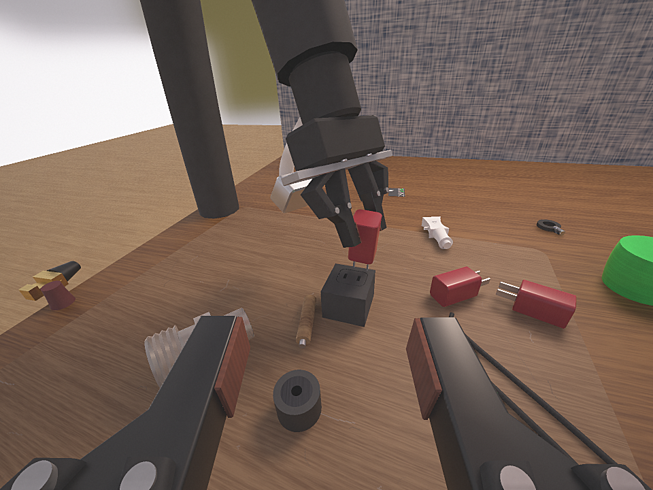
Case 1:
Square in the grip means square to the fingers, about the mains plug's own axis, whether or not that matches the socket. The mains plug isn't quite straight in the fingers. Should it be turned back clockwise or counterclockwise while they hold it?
It should be turned back clockwise, 22.9 degrees.
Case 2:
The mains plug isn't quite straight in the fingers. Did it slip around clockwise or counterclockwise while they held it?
It slipped around counterclockwise, 22.9 degrees.
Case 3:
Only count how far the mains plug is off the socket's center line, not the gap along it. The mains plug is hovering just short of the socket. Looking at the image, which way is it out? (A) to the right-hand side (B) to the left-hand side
A
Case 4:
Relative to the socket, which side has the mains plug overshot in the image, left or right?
Right
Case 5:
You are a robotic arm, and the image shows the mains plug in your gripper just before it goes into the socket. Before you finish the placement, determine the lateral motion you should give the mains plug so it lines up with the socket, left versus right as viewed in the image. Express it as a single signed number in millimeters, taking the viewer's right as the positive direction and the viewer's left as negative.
-7.9 mm
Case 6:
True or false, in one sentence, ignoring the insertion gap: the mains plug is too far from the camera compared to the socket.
True, it is too far from the camera.
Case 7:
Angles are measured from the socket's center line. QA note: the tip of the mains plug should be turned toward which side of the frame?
Right
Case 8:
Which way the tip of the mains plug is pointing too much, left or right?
It points too much to the left.
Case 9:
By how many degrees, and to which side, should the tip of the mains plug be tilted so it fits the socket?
3.6° to the right
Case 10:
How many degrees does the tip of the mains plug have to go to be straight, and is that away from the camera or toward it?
5.3°, toward the camera
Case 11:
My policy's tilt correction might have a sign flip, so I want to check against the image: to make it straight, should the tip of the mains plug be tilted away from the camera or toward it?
The tip should be tilted toward the camera.
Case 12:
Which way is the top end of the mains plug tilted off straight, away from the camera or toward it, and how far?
Toward the camera, 5.3 degrees
